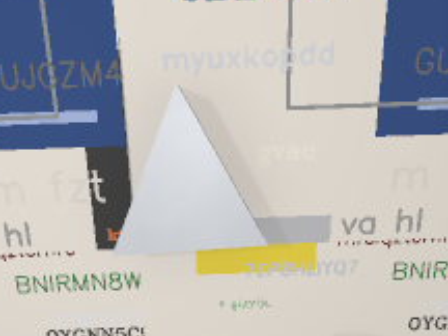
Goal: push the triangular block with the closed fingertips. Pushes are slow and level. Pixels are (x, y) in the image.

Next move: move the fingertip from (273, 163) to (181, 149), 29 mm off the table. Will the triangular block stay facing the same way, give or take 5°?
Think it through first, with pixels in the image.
In the image, it goes mostly left.
The center of mass is at (186, 192).
The push's line passes above the center of mass.
Pushing left, above the center of mass, turns it counterclockwise.
Answer: No.
